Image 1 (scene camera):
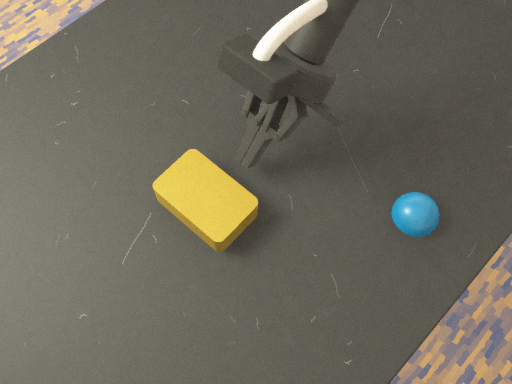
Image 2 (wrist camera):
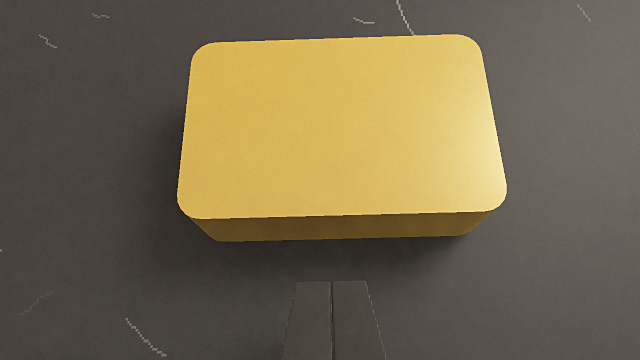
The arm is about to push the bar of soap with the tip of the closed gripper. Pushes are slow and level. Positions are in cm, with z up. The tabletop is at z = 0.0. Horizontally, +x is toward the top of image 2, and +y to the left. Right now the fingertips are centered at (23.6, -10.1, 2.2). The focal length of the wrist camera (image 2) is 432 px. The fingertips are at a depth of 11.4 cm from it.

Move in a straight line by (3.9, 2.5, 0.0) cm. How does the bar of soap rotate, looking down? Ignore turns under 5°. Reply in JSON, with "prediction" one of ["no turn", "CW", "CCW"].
{"prediction": "CW"}
